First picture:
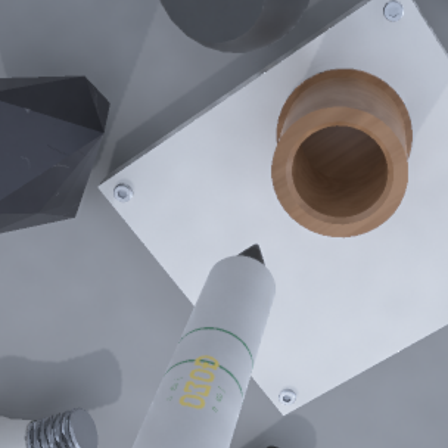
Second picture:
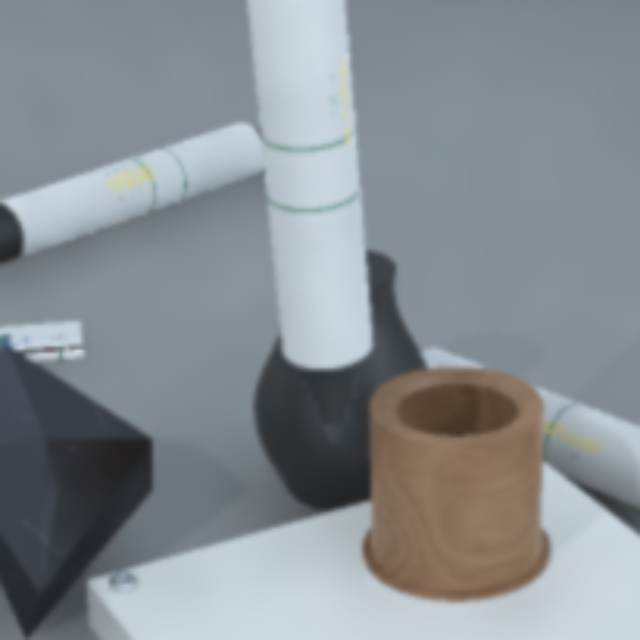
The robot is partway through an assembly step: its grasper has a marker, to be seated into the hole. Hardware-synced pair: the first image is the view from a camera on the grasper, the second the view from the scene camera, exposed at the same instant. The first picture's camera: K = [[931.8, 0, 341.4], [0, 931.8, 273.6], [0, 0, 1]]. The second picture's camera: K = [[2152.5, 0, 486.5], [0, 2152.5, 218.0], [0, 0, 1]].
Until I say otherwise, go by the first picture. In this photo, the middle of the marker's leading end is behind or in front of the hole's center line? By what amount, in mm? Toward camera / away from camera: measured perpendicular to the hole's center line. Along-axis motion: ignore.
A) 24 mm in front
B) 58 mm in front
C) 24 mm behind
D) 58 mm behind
C

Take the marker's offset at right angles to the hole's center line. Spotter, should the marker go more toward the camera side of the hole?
Yes

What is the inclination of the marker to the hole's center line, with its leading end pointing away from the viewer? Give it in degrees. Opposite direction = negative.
-4.7

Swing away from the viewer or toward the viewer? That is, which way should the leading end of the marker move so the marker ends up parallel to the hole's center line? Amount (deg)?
4.7° away

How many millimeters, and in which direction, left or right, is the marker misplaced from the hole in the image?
17 mm, left

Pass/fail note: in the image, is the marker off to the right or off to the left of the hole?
Off to the left

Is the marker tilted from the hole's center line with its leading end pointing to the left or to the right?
right

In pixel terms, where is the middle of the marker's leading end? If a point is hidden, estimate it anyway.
(256, 246)

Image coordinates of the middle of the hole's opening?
(339, 174)

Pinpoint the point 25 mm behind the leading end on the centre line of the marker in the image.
(238, 295)

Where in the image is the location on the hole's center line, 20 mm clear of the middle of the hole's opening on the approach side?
(336, 202)

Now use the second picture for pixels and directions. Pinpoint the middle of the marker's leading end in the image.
(336, 441)

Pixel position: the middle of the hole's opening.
(457, 404)

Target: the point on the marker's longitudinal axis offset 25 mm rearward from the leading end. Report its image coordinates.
(325, 325)

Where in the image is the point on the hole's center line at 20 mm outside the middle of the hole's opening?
(457, 312)

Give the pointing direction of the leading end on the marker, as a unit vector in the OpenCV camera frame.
[0.05, 0.90, 0.44]

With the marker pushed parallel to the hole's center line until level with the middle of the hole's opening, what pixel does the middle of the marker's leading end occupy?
(336, 447)

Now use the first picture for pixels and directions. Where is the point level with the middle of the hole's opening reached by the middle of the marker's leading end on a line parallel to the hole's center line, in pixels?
(256, 244)

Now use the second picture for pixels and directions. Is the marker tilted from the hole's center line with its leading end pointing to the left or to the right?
right

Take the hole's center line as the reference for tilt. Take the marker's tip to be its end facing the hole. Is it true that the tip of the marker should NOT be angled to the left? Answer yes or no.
no
